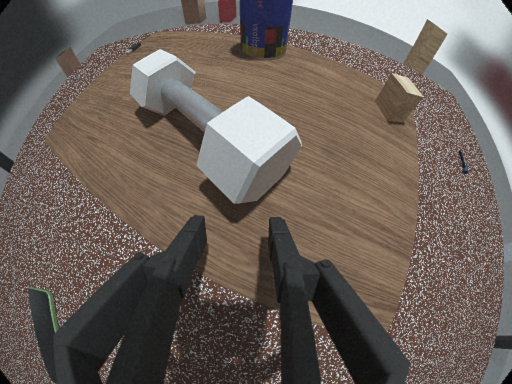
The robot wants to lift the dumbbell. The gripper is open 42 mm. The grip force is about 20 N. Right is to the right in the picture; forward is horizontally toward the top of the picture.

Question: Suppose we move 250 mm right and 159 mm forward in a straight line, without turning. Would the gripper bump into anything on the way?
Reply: Yes.
